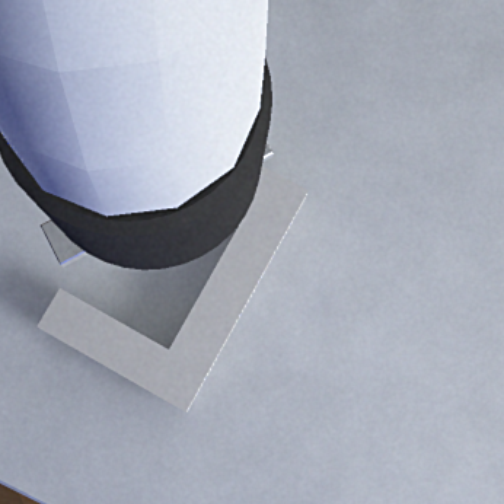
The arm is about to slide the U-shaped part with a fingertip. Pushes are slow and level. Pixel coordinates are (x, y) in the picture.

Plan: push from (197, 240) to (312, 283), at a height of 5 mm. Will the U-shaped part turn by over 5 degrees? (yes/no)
yes
